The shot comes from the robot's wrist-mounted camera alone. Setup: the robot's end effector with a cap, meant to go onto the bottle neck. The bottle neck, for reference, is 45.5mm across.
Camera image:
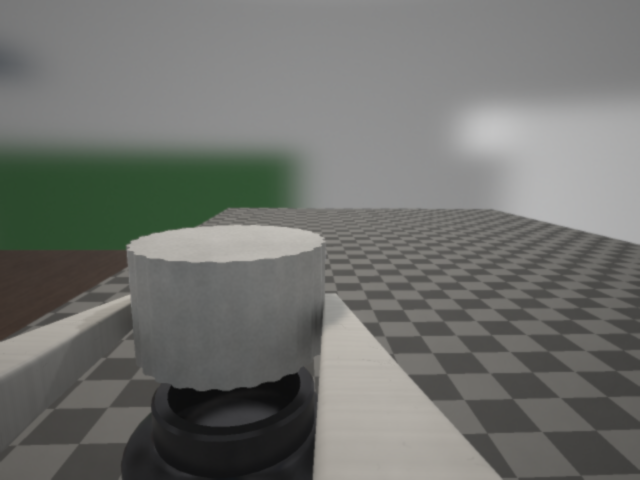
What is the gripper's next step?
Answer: It's lined up and straight, so slide it straight on.
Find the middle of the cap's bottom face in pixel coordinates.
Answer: (234, 340)
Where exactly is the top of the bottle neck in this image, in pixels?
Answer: (236, 384)
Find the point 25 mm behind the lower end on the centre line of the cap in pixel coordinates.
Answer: (231, 253)
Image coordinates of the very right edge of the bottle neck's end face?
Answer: (310, 375)
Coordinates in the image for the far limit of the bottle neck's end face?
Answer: (235, 350)
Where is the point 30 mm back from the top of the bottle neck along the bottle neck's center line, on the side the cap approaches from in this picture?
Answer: (233, 284)
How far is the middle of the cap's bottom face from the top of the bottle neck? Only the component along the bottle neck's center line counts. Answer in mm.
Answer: 13.9 mm
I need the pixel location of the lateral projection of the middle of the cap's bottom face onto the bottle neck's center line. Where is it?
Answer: (234, 339)
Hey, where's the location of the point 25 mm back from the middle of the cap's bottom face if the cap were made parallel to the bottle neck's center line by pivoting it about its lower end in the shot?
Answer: (231, 253)
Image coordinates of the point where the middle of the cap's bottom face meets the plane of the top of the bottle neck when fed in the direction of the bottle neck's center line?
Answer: (236, 385)
